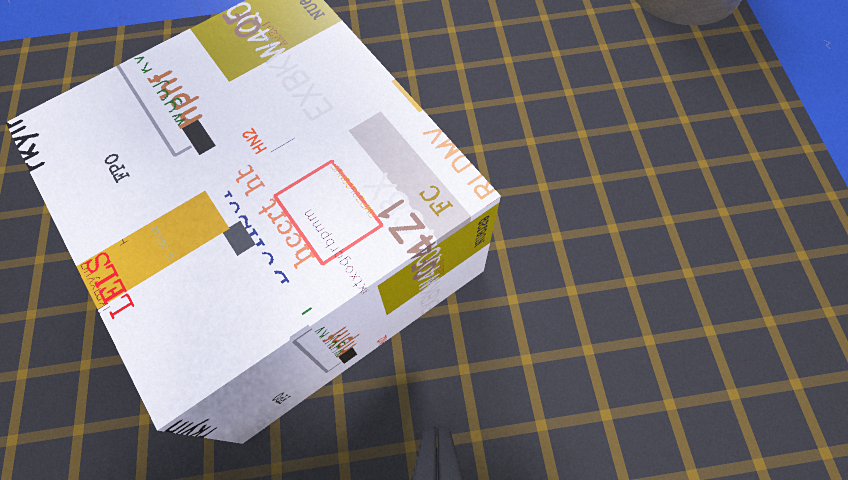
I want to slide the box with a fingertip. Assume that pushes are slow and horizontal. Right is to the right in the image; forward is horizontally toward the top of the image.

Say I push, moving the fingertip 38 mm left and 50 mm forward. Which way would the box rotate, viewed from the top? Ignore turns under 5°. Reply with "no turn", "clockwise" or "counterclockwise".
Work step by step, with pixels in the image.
The push goes from (436, 432) to (312, 261).
In the image, it goes mostly up.
The center of mass is at (271, 205). Projected to the push's height, it's at (267, 199).
The push's line passes through the center of mass.
Pushing up, through the center of mass, slides it with almost no turn.
Answer: no turn
